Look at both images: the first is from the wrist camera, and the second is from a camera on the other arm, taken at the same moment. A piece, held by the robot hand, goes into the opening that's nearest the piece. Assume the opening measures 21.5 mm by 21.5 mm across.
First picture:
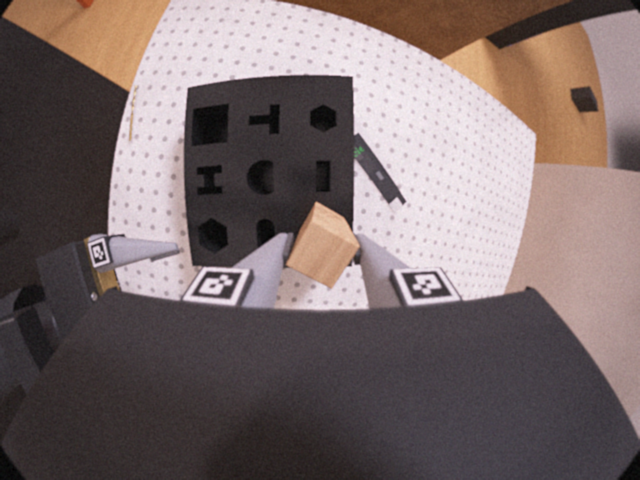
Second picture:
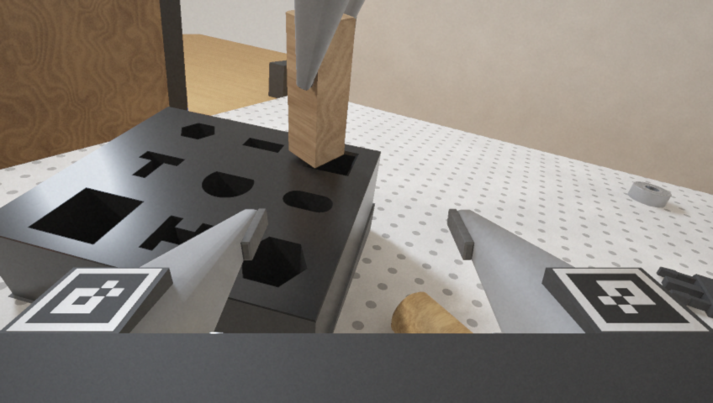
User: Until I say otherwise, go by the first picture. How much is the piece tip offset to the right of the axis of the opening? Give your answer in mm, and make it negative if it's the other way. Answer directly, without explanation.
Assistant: -0.9

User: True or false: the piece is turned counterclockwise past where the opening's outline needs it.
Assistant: False

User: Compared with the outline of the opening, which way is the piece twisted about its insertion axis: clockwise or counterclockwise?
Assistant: It's twisted clockwise.

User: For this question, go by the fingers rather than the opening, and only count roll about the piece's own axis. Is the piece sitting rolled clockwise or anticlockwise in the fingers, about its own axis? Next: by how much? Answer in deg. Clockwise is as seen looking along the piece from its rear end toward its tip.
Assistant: 30 deg clockwise

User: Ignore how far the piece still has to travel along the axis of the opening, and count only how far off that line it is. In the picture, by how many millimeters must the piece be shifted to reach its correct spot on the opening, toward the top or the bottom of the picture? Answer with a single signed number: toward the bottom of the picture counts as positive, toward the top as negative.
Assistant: +8.4 mm

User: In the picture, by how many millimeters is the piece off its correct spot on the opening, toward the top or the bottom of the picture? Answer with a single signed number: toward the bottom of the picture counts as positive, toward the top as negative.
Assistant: -8.4 mm

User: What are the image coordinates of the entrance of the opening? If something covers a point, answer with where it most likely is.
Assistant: (323, 234)

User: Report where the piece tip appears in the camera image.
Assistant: (322, 223)

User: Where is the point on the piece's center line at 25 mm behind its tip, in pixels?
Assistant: (322, 231)

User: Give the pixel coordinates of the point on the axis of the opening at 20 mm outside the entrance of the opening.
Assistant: (325, 242)

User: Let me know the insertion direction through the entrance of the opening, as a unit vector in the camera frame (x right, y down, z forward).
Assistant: [-0.05, -0.21, 0.98]

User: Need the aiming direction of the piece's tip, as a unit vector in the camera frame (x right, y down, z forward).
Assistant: [0.00, -0.22, 0.98]

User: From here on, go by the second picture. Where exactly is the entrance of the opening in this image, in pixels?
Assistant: (331, 159)

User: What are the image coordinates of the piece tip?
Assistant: (316, 153)

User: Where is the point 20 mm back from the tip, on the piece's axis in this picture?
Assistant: (317, 119)

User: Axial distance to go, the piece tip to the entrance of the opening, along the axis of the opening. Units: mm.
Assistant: 2.6 mm

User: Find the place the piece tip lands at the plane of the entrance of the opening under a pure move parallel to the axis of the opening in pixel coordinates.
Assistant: (316, 157)

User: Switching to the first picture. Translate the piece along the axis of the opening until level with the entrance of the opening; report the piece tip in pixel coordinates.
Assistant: (321, 222)
